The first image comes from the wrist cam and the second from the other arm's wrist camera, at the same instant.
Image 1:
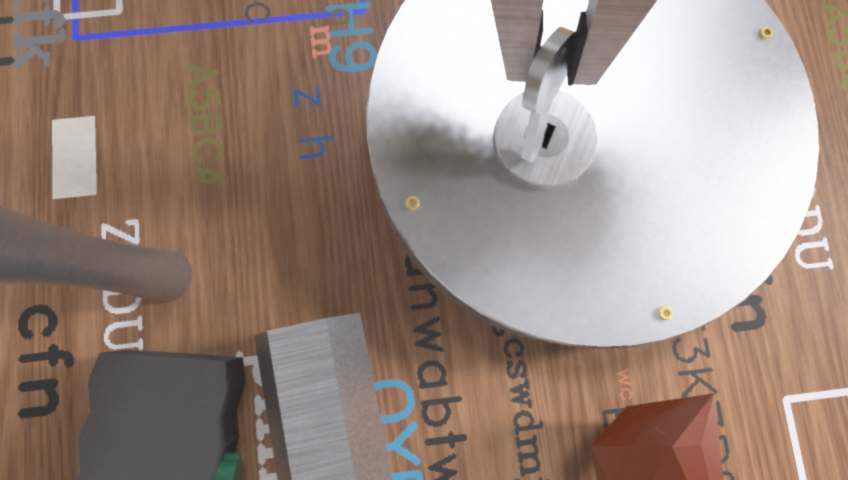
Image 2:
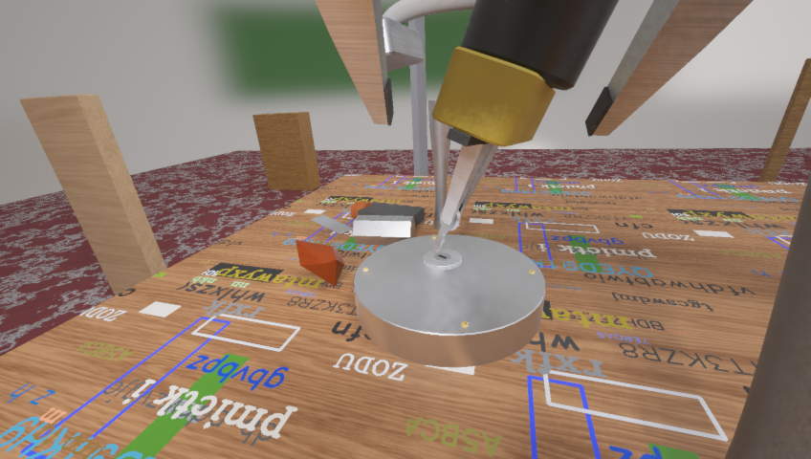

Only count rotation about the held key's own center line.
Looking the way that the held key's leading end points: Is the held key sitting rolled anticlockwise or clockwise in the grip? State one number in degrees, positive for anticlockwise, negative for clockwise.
-28.9
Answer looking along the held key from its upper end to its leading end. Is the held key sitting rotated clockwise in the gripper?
yes
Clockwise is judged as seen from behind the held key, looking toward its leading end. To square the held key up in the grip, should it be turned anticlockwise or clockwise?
anticlockwise
